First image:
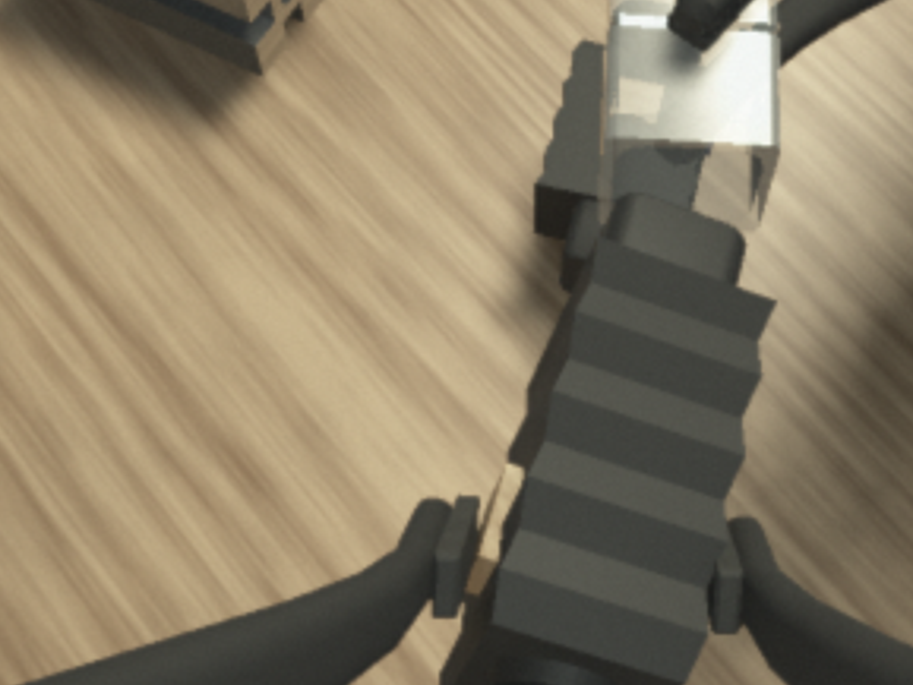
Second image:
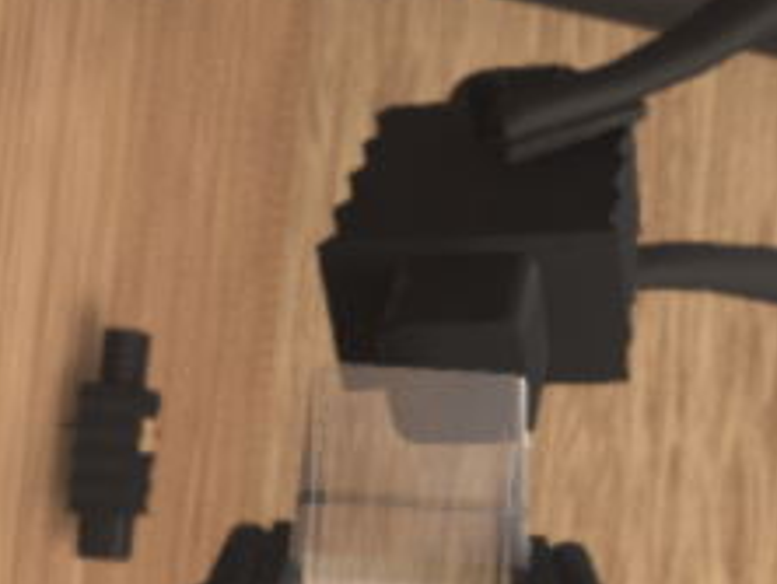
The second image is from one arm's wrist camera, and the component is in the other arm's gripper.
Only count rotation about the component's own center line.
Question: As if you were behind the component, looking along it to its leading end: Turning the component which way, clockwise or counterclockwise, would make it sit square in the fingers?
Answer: counterclockwise
